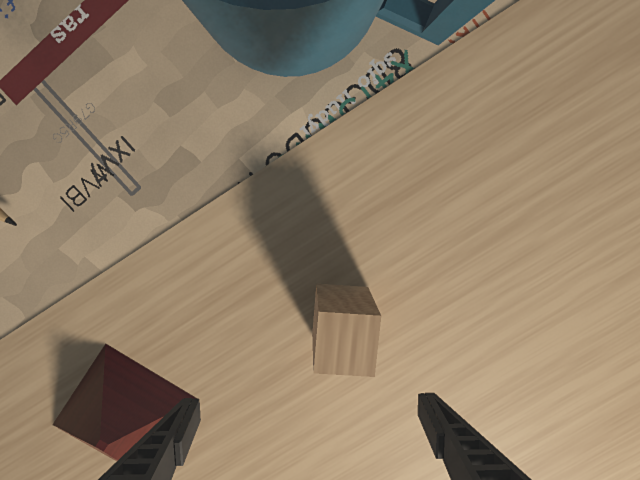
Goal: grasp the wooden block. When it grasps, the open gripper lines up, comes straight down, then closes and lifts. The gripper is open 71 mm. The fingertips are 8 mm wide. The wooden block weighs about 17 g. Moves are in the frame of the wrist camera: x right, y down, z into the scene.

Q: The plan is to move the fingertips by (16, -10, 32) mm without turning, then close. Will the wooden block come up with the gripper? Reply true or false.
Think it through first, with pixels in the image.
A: Open fingertips: (262, 354) and (441, 350)
Their height above the table: 47 mm
Way in: clear.
Between the pads: nothing. They close 6 mm short of it.
Answer: false

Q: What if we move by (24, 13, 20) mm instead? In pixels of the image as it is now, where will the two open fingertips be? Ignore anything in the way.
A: (278, 424) and (469, 420)

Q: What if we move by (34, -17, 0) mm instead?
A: (305, 357) and (521, 352)

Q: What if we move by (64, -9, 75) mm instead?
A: (370, 335) and (515, 332)

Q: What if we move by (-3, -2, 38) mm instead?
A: (216, 369) and (389, 365)

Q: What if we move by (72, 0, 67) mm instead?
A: (390, 357) and (540, 354)

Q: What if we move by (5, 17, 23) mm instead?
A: (229, 431) and (417, 426)

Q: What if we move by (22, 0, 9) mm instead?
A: (269, 399) and (473, 395)
